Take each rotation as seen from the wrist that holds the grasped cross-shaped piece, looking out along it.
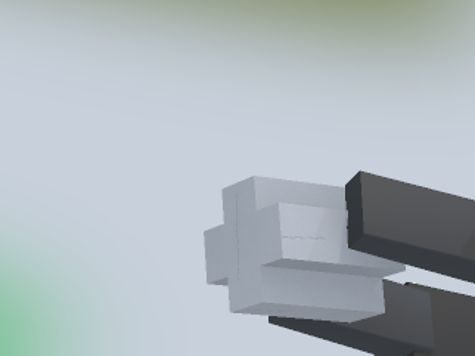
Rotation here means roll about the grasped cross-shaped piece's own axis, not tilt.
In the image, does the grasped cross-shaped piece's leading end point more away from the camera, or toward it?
toward

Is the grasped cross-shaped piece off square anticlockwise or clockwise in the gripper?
anticlockwise
